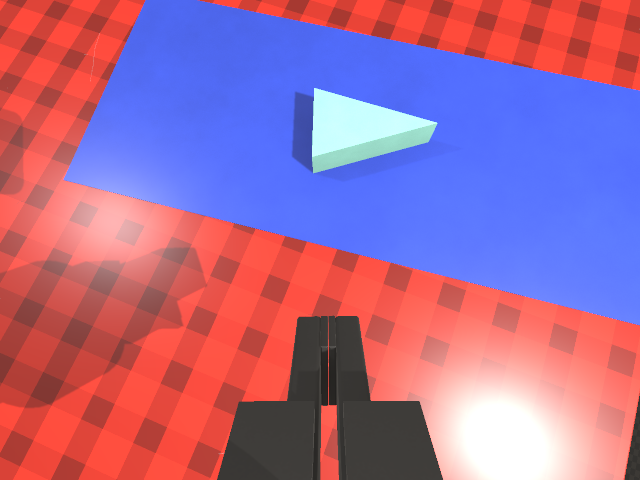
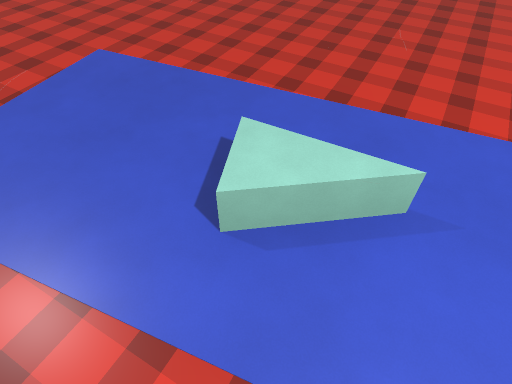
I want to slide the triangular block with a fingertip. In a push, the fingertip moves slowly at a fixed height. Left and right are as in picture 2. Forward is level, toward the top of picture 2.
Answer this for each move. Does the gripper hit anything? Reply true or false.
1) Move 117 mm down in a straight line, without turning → false
